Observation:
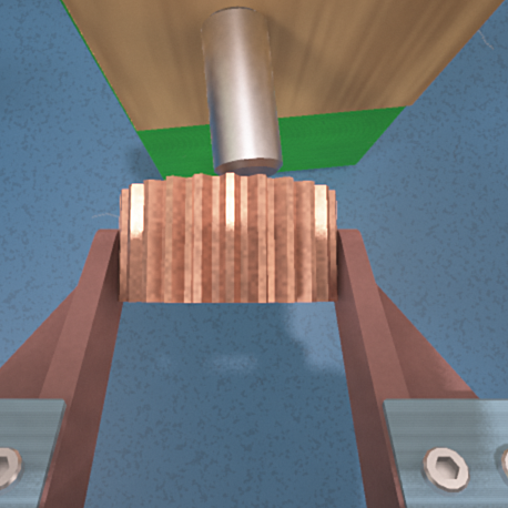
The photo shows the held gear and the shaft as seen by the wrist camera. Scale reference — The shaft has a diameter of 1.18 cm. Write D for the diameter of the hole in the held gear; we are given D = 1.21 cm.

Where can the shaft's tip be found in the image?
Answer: (249, 174)
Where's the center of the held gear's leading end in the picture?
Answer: (228, 197)
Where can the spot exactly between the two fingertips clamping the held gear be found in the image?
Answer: (228, 240)
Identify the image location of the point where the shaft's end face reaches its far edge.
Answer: (249, 180)
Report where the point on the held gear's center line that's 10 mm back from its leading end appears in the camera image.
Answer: (228, 257)
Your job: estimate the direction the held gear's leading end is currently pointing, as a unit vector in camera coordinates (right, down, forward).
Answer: [0.00, -0.99, 0.11]
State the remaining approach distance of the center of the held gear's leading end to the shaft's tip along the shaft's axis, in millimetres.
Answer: 3.8 mm
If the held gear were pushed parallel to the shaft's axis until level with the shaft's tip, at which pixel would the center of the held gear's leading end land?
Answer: (226, 176)
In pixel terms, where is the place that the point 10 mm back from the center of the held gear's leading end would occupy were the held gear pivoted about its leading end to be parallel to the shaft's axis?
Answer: (234, 256)
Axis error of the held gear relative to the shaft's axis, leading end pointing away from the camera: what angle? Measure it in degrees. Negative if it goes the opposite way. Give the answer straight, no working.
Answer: -1
